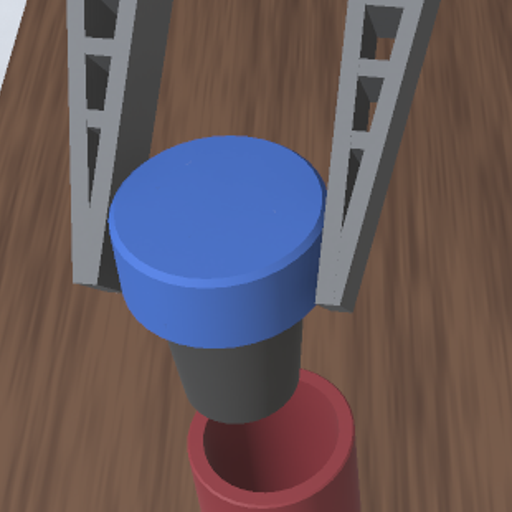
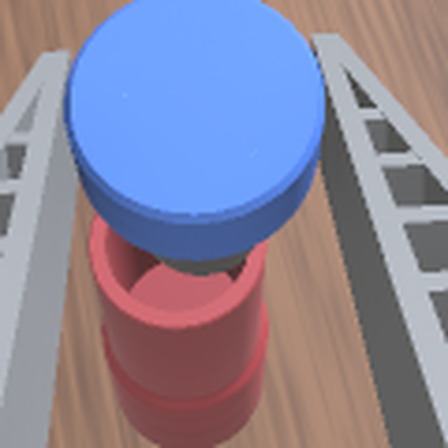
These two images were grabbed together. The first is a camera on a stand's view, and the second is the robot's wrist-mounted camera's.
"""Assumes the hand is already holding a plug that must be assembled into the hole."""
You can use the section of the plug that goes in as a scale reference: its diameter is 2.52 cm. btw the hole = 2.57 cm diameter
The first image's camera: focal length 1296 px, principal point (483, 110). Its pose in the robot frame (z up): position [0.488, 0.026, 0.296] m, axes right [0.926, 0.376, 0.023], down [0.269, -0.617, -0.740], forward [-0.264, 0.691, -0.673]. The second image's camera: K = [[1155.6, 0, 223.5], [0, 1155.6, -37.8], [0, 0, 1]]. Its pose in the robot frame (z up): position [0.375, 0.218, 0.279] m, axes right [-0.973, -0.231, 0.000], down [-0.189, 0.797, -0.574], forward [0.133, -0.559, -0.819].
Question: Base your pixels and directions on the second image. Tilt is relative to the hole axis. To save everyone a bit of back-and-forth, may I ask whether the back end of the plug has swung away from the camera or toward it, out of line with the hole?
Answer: Toward
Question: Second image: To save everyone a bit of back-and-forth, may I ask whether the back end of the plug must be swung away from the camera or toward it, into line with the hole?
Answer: Away
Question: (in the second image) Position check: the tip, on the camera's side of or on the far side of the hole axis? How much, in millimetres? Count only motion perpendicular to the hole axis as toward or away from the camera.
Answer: Camera's side, 2 mm
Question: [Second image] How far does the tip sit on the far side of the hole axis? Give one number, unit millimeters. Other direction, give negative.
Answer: -2
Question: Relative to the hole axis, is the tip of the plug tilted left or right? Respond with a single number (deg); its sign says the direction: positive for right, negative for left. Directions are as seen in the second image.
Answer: 0.6
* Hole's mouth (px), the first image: (271, 432)
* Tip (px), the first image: (242, 376)
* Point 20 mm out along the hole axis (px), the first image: (261, 369)
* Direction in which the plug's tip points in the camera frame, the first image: [-0.04, 0.77, 0.64]
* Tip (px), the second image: (201, 213)
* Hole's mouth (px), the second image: (177, 239)
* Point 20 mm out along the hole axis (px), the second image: (173, 193)
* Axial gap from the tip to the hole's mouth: 15 mm
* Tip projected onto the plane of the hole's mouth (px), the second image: (203, 246)
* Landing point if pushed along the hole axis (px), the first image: (250, 423)
